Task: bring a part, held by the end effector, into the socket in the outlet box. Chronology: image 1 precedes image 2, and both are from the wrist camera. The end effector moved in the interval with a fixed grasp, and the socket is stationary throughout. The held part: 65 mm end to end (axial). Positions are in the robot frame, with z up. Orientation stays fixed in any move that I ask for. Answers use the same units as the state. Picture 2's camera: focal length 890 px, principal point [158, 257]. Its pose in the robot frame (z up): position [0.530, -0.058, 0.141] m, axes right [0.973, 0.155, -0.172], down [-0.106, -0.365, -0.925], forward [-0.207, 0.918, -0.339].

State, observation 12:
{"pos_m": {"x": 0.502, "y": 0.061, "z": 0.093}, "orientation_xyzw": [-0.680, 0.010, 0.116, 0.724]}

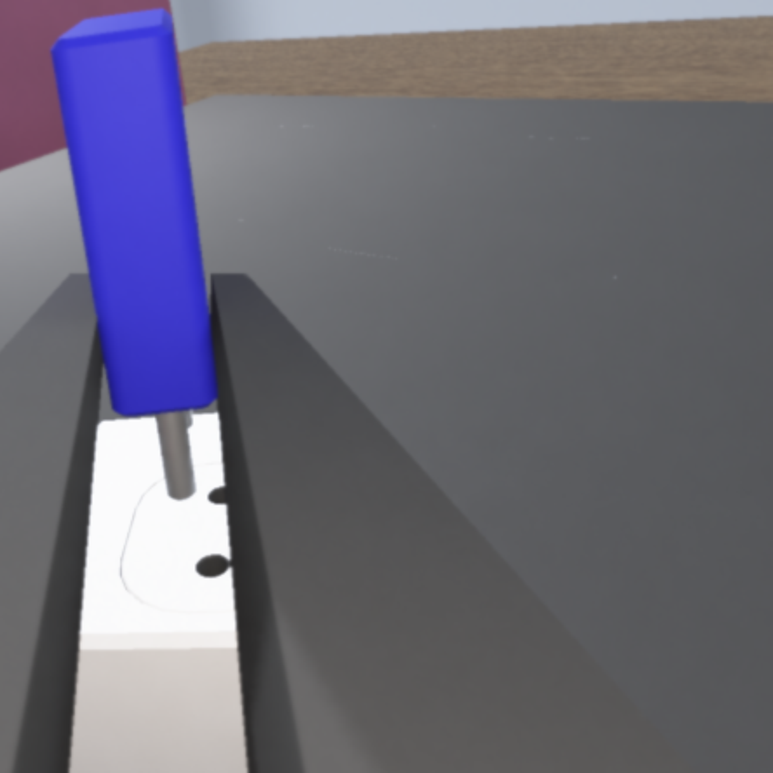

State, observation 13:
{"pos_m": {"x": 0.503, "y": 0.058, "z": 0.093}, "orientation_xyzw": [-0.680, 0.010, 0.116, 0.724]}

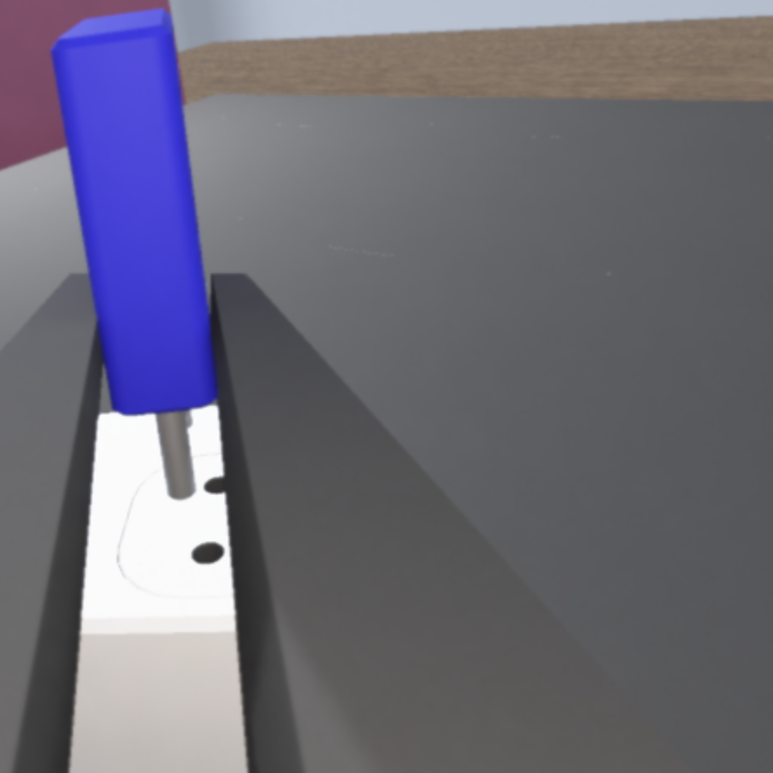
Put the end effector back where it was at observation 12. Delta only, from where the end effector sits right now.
{"x": -0.001, "y": 0.003, "z": 0.000}
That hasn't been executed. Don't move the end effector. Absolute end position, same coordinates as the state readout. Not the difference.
{"x": 0.503, "y": 0.058, "z": 0.093}
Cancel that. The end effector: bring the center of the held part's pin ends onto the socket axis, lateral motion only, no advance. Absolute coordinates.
{"x": 0.503, "y": 0.075, "z": 0.093}
